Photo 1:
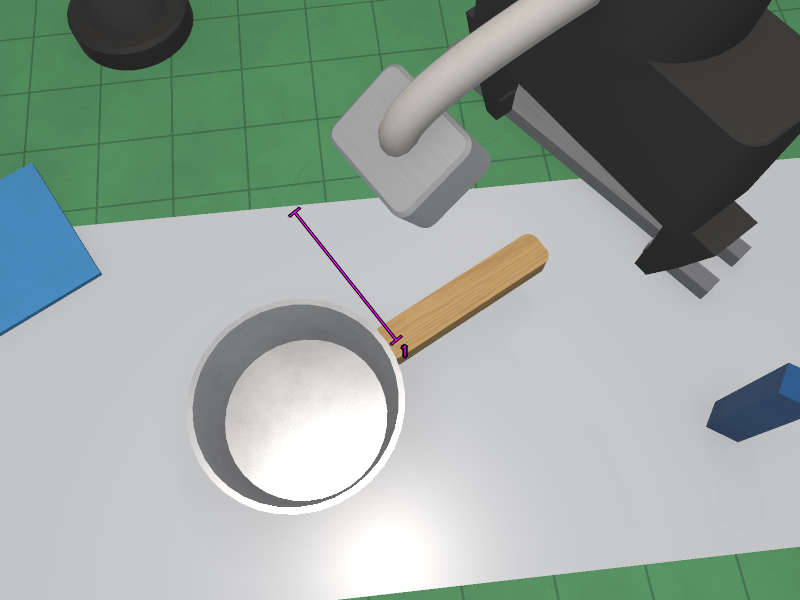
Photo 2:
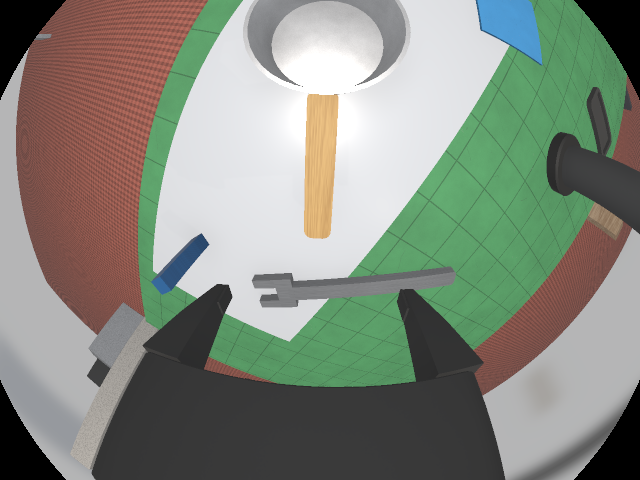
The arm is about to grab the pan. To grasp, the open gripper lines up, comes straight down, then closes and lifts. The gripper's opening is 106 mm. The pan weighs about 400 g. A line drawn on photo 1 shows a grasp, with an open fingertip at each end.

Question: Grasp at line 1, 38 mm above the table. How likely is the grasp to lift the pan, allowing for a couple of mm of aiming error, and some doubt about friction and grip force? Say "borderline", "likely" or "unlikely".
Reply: unlikely
